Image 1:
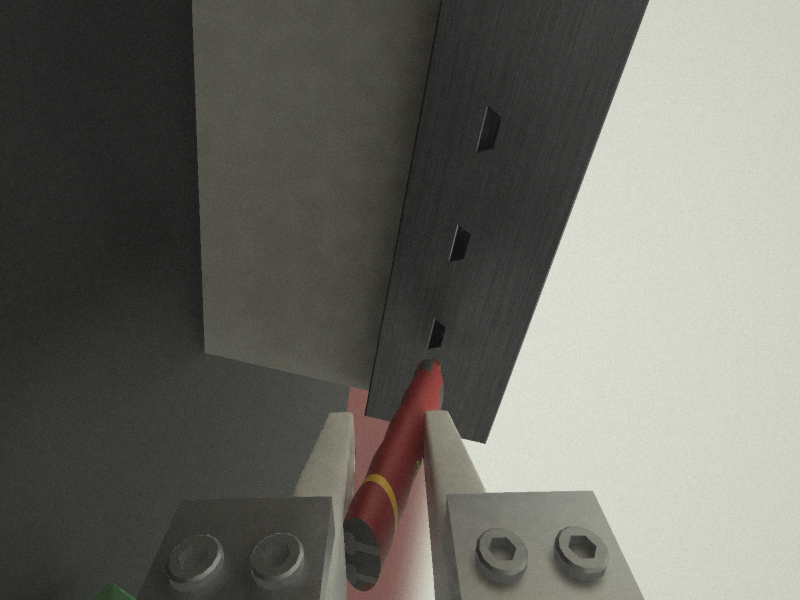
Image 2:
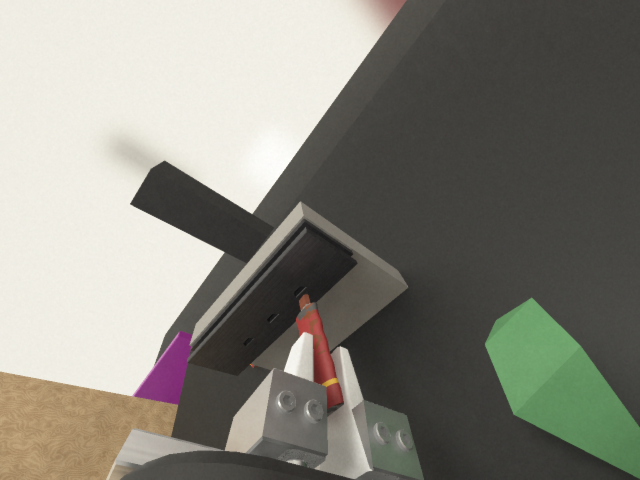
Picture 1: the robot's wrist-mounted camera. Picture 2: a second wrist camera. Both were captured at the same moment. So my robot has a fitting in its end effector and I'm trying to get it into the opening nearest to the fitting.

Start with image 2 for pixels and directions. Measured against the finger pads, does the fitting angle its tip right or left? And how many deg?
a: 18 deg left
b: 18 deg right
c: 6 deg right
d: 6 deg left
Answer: a
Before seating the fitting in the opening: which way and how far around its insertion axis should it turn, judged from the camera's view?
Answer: clockwise 10°
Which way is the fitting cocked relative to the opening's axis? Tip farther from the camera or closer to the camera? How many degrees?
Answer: Closer, 8 deg
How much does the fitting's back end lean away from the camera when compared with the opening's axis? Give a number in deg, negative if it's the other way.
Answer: 8
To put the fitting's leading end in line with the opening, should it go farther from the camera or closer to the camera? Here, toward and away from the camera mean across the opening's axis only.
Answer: Farther
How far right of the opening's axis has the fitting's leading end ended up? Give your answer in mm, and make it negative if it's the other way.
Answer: 1.5
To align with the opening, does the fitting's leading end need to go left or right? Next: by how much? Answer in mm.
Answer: Left, 1.5 mm
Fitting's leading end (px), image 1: (436, 370)
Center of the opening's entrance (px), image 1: (436, 335)
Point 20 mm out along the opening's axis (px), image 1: (429, 391)
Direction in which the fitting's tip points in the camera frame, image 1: [0.29, -0.40, 0.87]
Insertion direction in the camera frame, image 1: [0.14, -0.47, 0.87]
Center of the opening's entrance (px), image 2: (298, 291)
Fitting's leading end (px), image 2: (302, 298)
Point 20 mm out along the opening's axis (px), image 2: (302, 323)
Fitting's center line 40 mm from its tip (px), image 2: (324, 389)
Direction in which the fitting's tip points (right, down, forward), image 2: [-0.24, -0.64, 0.73]
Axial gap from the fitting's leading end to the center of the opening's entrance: 8.3 mm
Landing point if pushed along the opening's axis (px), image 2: (301, 285)
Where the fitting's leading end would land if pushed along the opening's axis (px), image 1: (439, 349)
